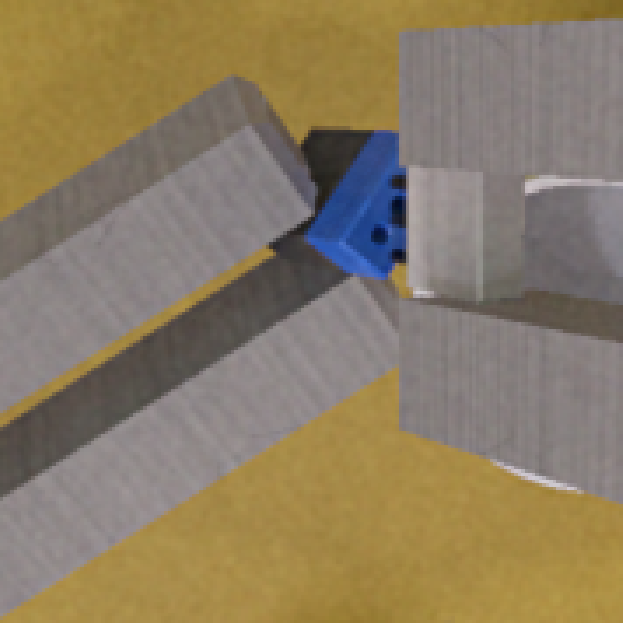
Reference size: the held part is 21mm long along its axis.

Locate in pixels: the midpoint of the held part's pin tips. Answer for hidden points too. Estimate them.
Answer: (396, 218)
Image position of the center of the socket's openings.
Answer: (401, 205)
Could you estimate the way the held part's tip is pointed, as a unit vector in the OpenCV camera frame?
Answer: [-0.51, -0.07, 0.86]
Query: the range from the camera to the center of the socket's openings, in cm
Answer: 17.4 cm
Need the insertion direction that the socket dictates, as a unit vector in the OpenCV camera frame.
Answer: [-0.54, -0.07, 0.84]
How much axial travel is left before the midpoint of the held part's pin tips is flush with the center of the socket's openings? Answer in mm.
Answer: 0.9 mm
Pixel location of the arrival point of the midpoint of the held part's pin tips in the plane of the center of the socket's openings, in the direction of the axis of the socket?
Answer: (391, 218)
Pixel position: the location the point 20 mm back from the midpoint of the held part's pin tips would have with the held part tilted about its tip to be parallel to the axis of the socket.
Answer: (506, 233)
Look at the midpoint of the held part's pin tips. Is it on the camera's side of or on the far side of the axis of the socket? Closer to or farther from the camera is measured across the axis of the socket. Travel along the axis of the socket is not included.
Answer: Camera's side
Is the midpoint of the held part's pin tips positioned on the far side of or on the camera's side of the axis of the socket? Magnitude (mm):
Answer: Camera's side, 0.8 mm
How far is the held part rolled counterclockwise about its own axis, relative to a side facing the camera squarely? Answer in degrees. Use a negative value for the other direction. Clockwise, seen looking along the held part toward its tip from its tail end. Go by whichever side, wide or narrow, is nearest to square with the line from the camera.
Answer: 9
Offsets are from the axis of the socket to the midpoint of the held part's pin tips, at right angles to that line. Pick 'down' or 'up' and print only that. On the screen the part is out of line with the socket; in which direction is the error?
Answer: down
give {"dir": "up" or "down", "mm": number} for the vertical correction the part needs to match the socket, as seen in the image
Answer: {"dir": "up", "mm": 1.3}
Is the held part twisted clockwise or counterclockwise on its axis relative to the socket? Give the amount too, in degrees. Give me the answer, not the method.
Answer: Counterclockwise, 37°
